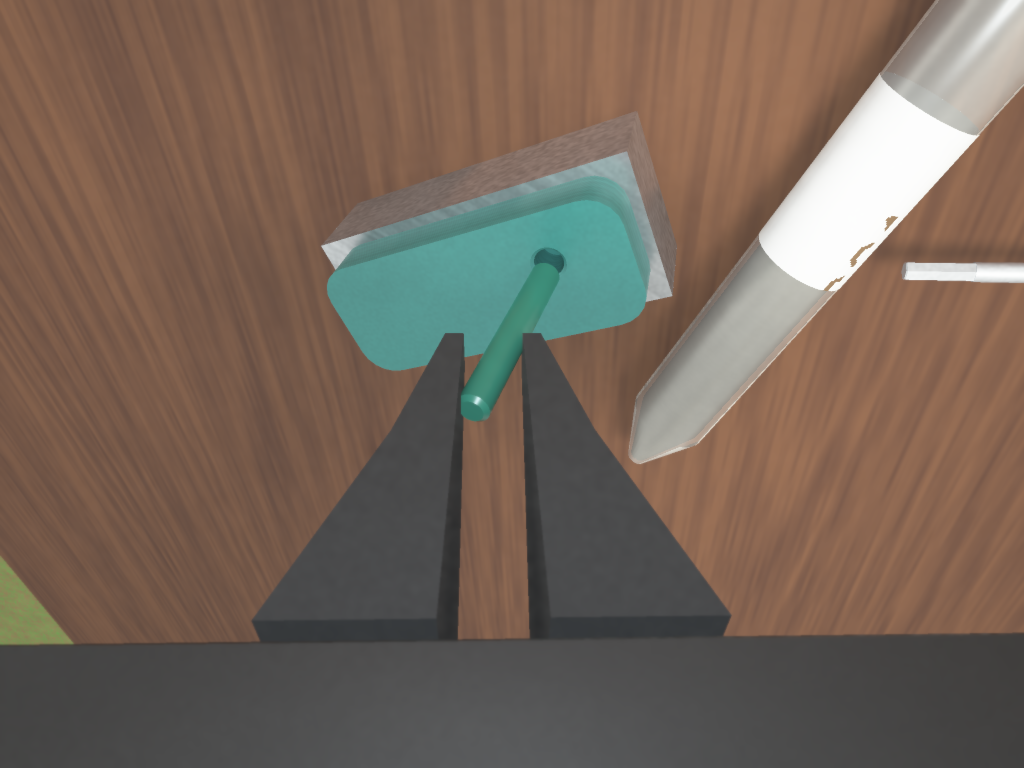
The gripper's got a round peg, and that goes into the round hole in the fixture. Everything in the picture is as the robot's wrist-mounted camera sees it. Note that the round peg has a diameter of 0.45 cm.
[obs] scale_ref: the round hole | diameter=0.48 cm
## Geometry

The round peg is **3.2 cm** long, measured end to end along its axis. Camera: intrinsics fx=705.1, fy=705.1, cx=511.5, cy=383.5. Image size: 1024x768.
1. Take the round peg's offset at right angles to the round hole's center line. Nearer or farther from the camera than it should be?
farther
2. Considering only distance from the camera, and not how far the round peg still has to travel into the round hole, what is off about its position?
It is too far from the camera
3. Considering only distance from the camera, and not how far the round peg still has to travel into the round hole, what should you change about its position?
Move it closer to the camera
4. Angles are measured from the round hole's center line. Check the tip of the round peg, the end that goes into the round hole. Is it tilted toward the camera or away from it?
Toward the camera
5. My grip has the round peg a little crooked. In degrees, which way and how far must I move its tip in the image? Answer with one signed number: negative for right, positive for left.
6°
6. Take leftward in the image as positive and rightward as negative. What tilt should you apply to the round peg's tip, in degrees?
6°
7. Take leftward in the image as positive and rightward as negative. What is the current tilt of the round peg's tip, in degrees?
-6°
